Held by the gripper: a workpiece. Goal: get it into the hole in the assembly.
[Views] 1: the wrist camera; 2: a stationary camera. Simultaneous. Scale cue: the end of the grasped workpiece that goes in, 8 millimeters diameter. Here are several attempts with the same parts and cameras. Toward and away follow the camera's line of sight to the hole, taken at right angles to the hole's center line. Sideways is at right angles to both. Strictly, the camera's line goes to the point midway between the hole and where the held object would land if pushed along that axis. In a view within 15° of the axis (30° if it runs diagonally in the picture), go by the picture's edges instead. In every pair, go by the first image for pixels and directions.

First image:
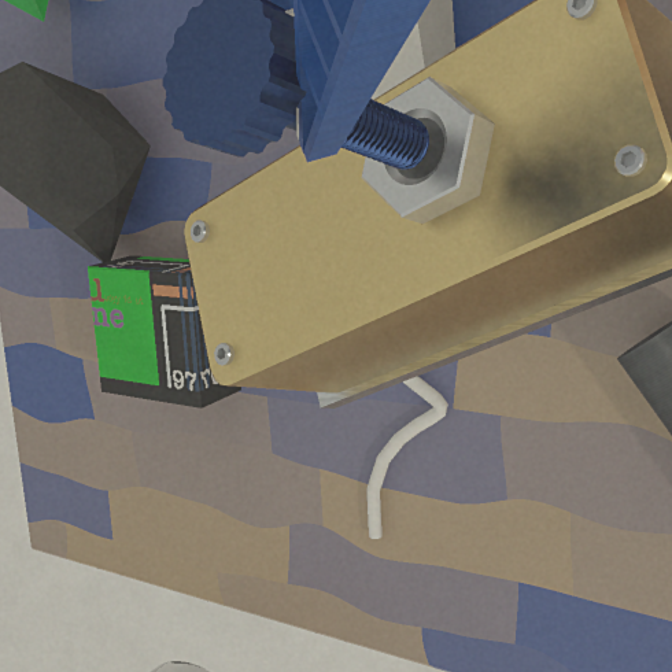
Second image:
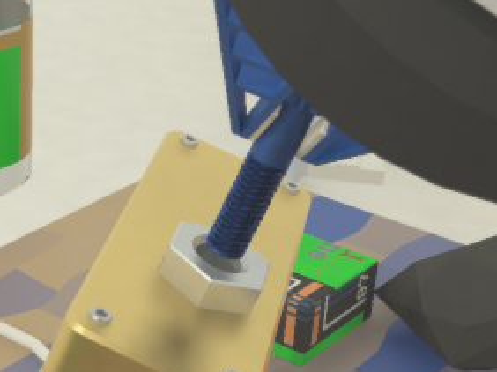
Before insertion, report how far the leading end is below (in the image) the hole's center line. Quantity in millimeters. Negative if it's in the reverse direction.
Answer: 0.0

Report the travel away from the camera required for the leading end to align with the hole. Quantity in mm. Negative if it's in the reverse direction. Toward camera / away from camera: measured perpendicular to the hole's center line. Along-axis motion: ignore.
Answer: 0.0

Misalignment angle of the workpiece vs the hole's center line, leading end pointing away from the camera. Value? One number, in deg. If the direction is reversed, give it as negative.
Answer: 0.0
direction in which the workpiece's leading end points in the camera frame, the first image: [0.65, 0.05, 0.76]

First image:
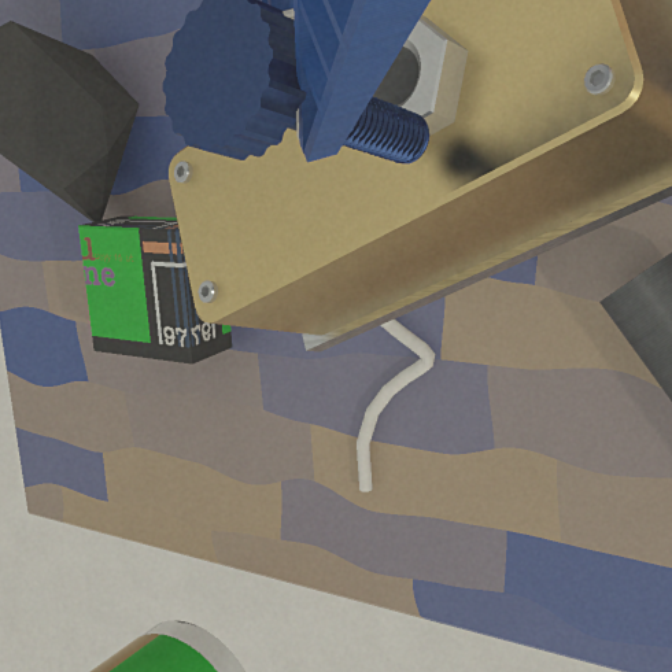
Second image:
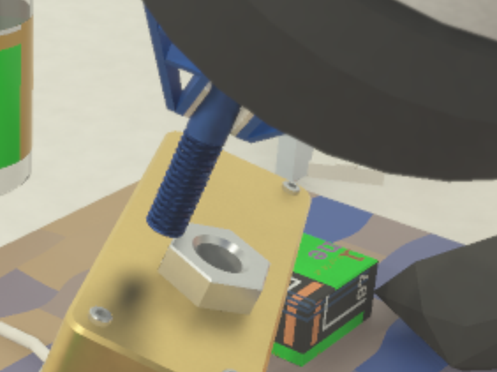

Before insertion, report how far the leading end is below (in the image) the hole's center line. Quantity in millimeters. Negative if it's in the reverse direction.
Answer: 7.6

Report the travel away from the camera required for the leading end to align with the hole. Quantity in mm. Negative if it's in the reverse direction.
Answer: 9.0
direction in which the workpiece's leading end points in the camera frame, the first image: [0.65, 0.01, 0.76]

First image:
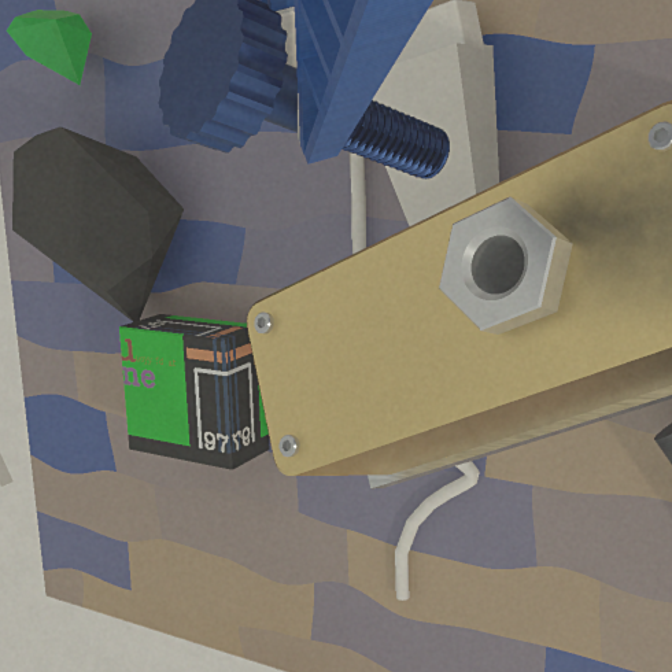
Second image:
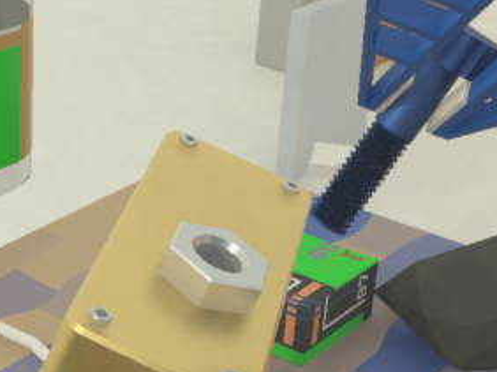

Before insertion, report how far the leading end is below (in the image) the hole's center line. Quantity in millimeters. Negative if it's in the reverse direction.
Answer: -11.9

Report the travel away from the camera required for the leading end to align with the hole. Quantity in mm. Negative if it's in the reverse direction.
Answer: -8.0

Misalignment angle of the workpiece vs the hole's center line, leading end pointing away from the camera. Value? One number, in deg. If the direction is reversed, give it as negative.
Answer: -13.5
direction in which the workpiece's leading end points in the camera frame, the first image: [0.78, 0.14, 0.62]

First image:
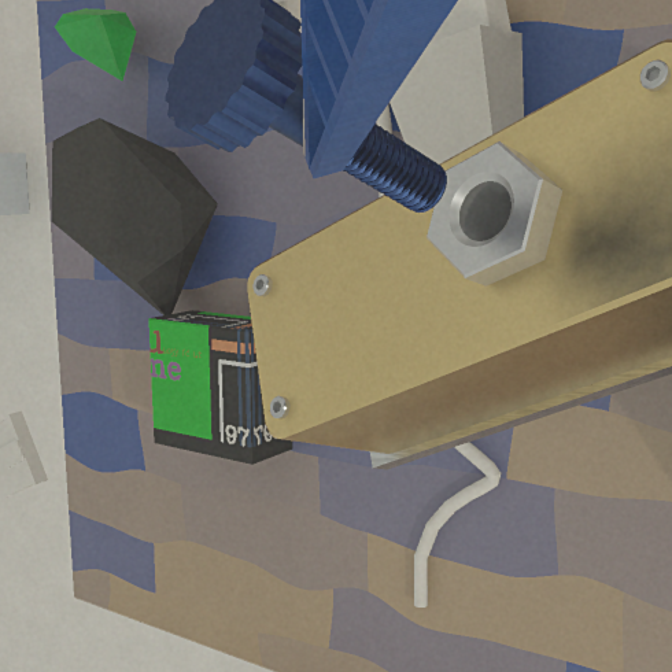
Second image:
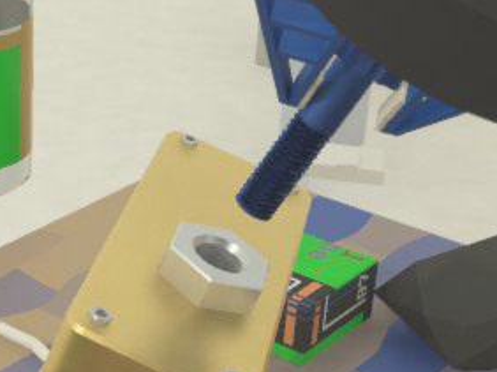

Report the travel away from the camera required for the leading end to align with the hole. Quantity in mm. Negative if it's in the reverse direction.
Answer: -2.7

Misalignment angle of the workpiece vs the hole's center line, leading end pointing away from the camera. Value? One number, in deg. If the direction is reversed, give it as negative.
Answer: -7.7
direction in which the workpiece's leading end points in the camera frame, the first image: [0.72, 0.27, 0.64]

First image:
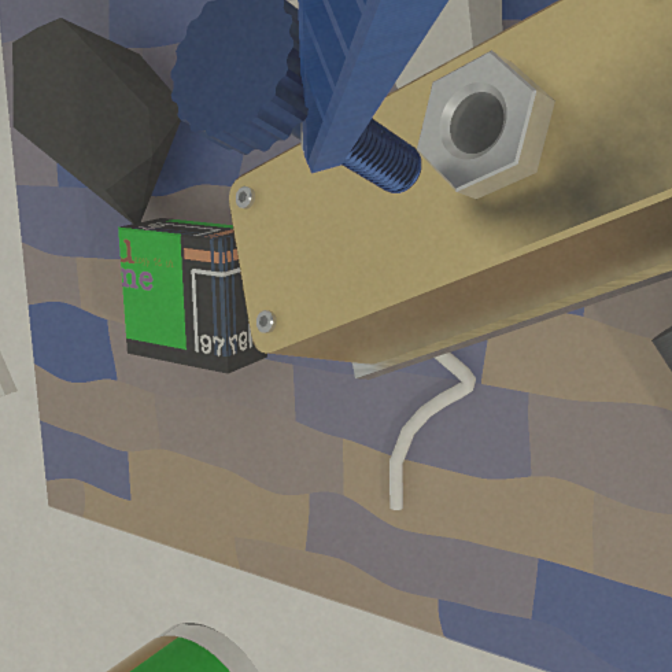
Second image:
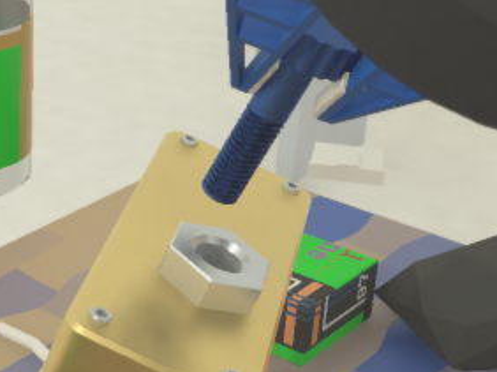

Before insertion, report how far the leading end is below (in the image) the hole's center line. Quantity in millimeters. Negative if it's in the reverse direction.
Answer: 10.8

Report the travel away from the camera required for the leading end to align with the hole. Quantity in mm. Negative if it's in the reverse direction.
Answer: -4.2

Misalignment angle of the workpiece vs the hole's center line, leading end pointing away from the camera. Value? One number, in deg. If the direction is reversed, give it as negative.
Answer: 1.6
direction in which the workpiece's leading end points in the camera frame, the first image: [0.58, 0.15, 0.80]

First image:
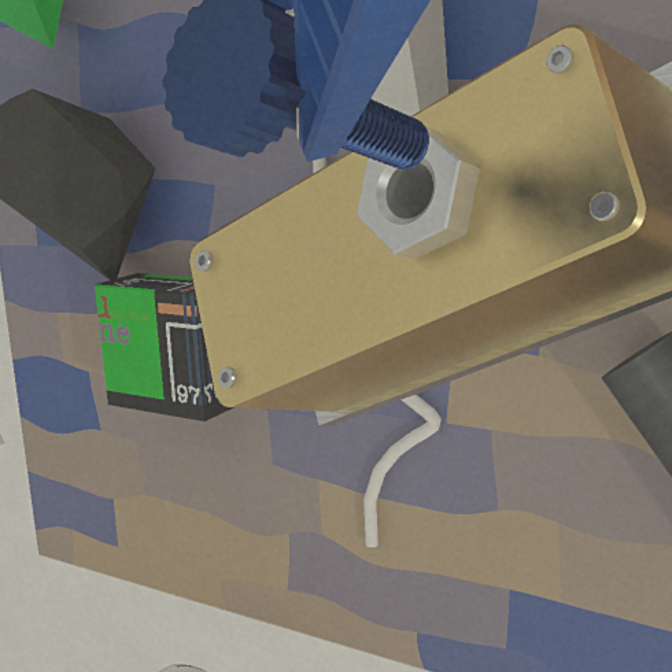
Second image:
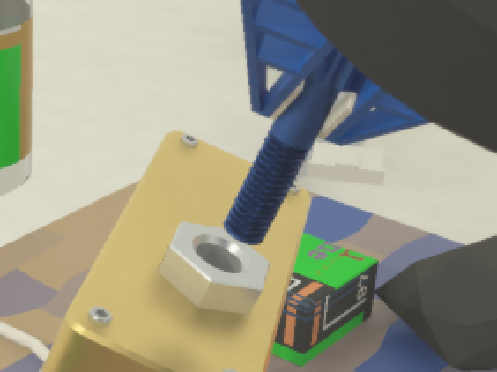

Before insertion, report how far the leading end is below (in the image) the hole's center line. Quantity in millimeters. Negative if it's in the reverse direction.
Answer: -6.6

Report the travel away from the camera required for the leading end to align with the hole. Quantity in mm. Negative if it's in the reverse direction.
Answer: 5.4

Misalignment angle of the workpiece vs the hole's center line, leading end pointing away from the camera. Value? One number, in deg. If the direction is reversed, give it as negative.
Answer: 0.0
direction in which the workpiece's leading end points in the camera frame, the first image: [0.65, 0.05, 0.76]
